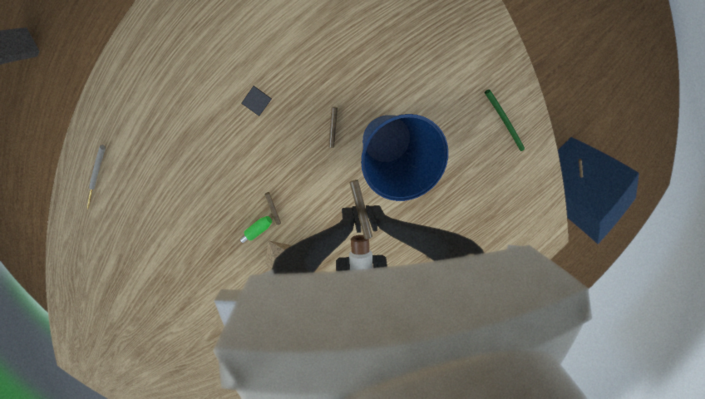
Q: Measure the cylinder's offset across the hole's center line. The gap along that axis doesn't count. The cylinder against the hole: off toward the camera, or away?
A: toward the camera
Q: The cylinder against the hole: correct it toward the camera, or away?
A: away
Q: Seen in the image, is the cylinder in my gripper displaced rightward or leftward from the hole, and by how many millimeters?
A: Rightward, 5.2 mm
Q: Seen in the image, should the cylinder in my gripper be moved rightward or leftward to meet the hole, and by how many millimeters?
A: Leftward, 5.2 mm
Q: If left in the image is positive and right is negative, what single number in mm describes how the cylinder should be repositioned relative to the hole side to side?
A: +5.2 mm
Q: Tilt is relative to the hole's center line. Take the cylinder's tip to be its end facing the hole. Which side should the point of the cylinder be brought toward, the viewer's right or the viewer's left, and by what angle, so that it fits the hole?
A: The viewer's left, 11°
